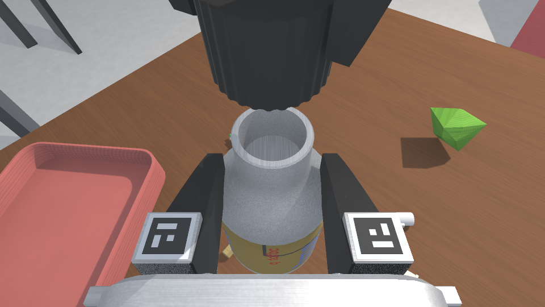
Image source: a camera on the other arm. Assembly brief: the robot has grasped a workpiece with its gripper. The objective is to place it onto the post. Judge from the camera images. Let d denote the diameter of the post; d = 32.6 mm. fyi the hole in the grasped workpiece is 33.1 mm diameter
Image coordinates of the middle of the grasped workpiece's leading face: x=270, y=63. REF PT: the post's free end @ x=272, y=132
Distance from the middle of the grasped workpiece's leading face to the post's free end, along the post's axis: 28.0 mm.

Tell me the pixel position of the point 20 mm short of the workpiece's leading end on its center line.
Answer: x=270, y=6
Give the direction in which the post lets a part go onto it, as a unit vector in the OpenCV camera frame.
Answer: [0.00, 0.57, 0.82]
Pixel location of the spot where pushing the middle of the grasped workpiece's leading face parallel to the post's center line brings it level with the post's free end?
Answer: x=270, y=121
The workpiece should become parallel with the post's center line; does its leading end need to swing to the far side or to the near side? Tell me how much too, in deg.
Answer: Near side, 6°
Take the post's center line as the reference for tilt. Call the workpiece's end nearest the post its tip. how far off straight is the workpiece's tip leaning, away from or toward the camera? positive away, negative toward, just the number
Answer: +6°
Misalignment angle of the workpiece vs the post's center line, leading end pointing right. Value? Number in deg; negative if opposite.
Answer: 0
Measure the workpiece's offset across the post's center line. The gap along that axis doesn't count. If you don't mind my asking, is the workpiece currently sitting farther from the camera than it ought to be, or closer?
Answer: farther
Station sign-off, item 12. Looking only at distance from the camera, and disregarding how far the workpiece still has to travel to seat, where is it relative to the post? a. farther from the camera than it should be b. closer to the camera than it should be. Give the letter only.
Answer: a
